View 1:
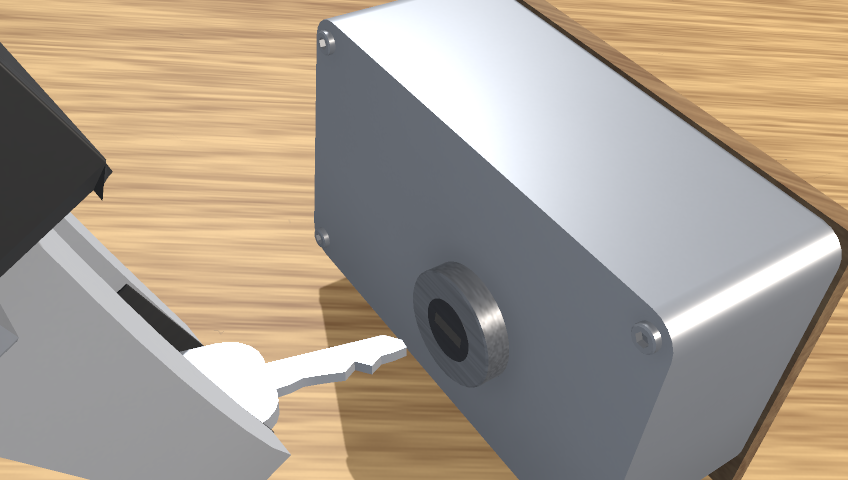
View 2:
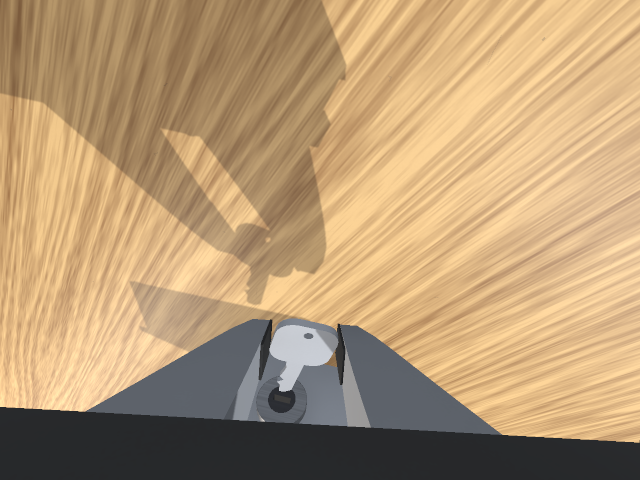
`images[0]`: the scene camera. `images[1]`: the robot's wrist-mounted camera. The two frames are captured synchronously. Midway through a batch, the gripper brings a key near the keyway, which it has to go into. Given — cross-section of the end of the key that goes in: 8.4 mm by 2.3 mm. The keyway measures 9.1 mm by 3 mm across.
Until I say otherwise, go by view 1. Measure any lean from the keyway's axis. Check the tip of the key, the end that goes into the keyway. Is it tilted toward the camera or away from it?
Toward the camera

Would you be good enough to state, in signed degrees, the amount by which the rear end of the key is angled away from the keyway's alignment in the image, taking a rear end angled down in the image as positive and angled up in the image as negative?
-11°

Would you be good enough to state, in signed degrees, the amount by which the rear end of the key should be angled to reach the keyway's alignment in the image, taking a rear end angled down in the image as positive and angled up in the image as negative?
+11°

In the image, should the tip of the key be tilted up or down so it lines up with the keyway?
up
